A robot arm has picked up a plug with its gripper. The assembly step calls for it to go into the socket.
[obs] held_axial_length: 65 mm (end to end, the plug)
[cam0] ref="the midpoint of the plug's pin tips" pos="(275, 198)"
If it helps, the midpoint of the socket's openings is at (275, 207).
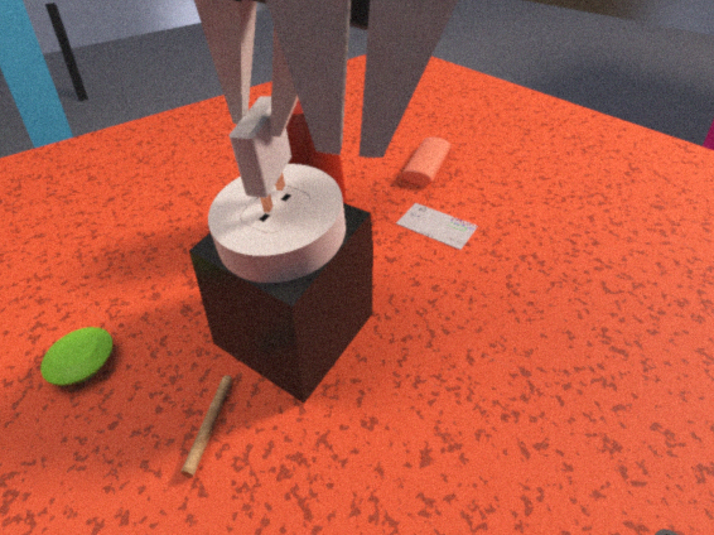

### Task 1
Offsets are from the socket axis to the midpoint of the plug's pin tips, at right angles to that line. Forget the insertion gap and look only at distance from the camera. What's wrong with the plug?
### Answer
Too far from the camera.
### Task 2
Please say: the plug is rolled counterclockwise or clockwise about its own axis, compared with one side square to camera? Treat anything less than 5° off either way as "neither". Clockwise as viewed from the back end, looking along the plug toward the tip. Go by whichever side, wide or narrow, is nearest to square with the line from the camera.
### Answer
clockwise
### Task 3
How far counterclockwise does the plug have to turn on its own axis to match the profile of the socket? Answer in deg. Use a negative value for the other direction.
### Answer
-18
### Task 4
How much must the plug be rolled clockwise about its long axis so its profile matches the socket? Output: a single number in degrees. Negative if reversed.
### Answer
+18
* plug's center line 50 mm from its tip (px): (260, 135)
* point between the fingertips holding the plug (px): (258, 128)
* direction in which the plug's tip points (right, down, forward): [0.11, 0.80, 0.60]
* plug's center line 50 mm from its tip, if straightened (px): (260, 135)
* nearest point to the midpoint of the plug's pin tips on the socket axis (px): (274, 204)
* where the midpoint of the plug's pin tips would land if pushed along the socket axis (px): (275, 201)
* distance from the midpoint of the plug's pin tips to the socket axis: 5 mm
